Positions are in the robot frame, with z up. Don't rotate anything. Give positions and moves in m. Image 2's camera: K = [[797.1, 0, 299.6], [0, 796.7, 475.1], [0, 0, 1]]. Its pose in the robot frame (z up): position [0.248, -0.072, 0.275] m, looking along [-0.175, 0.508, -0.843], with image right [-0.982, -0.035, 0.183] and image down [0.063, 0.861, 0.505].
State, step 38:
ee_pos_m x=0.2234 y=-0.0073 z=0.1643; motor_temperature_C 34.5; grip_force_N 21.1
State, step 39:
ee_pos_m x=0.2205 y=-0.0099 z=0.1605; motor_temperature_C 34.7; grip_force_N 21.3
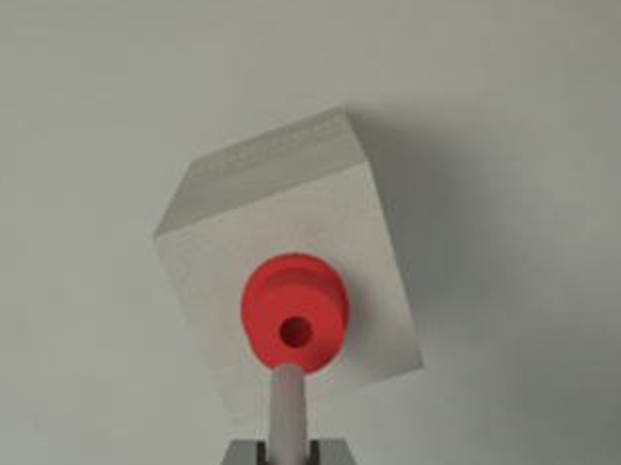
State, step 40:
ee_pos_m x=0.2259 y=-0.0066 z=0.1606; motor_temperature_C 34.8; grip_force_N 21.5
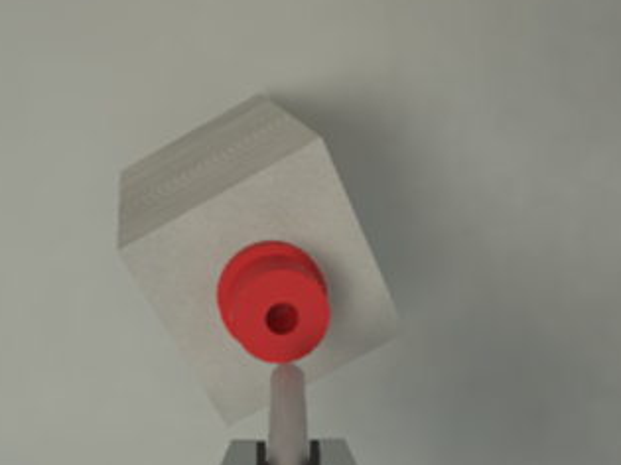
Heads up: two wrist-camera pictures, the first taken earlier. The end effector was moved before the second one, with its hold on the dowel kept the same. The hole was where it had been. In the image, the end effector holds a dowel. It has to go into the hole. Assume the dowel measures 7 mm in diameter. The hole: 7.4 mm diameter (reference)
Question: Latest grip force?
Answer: 21.5 N

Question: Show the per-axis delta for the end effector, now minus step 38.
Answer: x=0.0025 y=0.0007 z=-0.0037

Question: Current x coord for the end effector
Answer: 0.2259
